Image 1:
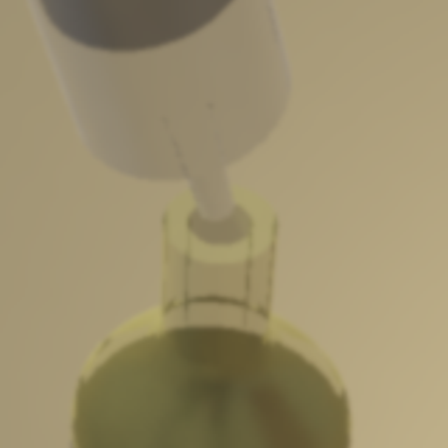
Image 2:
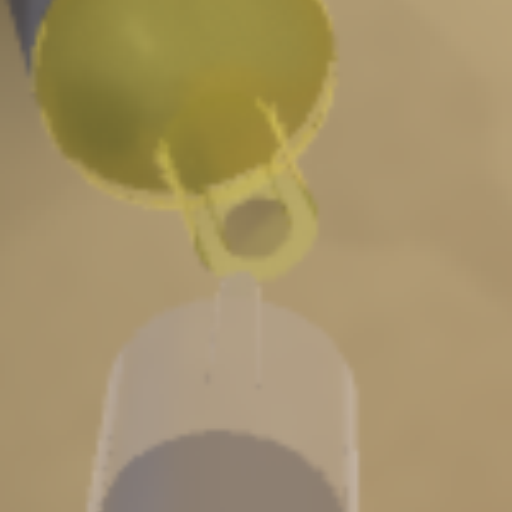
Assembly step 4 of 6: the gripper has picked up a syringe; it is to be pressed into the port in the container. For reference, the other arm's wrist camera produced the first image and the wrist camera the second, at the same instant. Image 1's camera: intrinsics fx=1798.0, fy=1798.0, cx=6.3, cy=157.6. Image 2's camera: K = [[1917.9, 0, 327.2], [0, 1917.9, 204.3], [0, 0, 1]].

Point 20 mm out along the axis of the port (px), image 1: (226, 95)

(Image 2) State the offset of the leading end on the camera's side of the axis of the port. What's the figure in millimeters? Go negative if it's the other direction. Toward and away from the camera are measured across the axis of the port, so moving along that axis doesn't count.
-1.4
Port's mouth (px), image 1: (220, 222)
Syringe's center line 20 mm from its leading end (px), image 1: (181, 94)
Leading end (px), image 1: (216, 206)
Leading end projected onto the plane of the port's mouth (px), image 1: (214, 247)
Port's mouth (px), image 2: (256, 228)
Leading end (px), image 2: (239, 288)
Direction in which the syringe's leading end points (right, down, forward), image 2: [0.00, -0.50, 0.87]
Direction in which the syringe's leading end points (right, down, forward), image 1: [0.27, 0.62, 0.74]

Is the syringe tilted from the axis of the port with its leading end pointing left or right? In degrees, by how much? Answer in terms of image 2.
13° right

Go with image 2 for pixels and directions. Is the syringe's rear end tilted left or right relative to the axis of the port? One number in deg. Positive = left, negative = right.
13

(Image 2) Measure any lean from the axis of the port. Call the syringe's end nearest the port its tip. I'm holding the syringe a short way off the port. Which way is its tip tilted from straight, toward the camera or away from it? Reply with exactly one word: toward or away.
away

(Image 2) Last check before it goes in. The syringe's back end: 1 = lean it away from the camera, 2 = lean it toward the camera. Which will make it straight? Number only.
1
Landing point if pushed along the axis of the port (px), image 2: (225, 253)
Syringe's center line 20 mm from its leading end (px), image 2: (231, 401)
